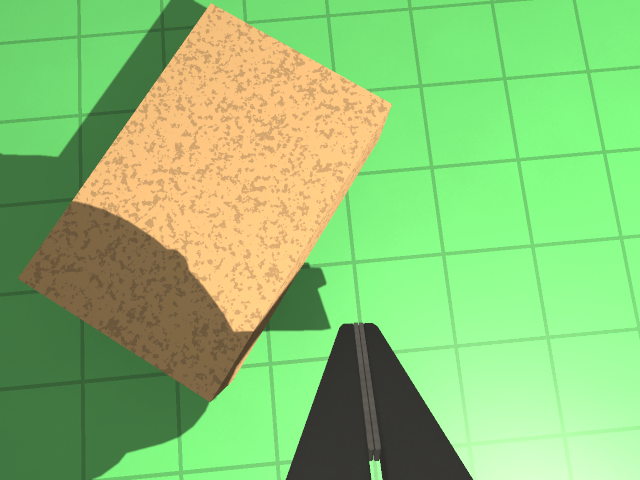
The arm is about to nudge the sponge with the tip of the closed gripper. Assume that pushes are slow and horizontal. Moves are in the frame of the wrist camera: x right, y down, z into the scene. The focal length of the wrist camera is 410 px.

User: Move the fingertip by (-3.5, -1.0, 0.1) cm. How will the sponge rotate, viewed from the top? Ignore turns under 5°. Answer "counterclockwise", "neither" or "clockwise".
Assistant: clockwise

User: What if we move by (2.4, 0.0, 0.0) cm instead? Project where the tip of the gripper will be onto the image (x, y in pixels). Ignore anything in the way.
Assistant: (450, 327)

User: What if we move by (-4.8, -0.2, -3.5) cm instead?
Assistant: (108, 358)

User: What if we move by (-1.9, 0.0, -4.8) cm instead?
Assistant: (260, 397)

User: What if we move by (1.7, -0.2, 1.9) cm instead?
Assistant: (408, 309)

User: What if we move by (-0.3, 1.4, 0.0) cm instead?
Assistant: (347, 379)

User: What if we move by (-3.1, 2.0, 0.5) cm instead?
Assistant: (246, 397)
